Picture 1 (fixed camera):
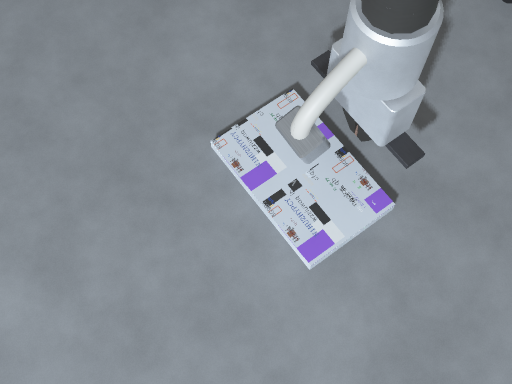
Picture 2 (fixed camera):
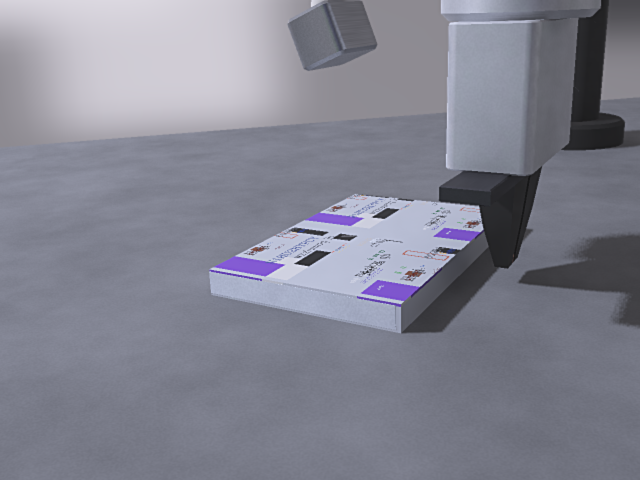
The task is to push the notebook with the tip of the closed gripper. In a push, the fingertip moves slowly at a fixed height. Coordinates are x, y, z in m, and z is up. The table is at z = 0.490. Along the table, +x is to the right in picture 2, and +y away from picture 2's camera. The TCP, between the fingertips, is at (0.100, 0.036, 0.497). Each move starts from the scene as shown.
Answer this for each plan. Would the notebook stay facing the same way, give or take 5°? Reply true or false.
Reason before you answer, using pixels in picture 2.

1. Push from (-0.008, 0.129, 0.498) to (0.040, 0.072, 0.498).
Center of mass: (373, 247)
Path: (275, 212) to (365, 240)
Looking along the push, its line passes 0.001 m left of the center of mass.
That leaves almost no lever to turn it.
Answer: true

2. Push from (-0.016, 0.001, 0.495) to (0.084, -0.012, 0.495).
Center of mass: (373, 247)
Path: (235, 309) to (495, 314)
Looking along the push, its line passes 0.073 m right of the center of mass.
Pushing on the right turns it counterclockwise.
Answer: false

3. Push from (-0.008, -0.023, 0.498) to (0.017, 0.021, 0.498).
Center of mass: (373, 247)
Path: (250, 326) to (319, 280)
The line of the push goes through the center of mass.
That leaves almost no lever to turn it.
Answer: true

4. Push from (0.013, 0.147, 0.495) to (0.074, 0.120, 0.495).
Center of mass: (373, 247)
Path: (312, 208) to (421, 217)
Looking along the push, its line passes 0.062 m left of the center of mass.
Pushing on the left turns it clockwise.
Answer: false

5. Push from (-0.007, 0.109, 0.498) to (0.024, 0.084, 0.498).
Center of mass: (373, 247)
Path: (274, 223) to (332, 234)
Looking along the push, its line passes 0.002 m left of the center of mass.
That leaves almost no lever to turn it.
Answer: true

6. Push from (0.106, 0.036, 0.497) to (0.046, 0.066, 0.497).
Center of mass: (373, 247)
Path: (519, 263) to (378, 246)
Looking along the push, its line passes 0.001 m right of the center of mass.
That leaves almost no lever to turn it.
Answer: true

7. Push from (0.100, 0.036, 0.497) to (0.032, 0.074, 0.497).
Center of mass: (373, 247)
Path: (506, 263) to (349, 241)
Looking along the push, its line passes 0.001 m right of the center of mass.
That leaves almost no lever to turn it.
Answer: true

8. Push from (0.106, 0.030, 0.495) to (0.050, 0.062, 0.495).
Center of mass: (373, 247)
Path: (523, 272) to (389, 252)
Looking along the push, its line passes 0.001 m left of the center of mass.
That leaves almost no lever to turn it.
Answer: true
